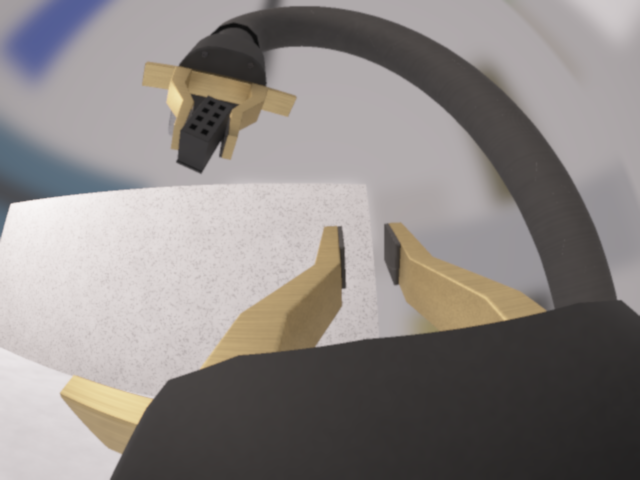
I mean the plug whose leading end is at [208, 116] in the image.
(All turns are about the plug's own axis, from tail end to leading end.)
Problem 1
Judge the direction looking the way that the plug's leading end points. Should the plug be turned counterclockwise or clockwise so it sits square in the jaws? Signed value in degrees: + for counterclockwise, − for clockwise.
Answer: -17

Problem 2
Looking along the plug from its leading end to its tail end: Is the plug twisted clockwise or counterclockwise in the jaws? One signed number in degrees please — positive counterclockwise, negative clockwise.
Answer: -17
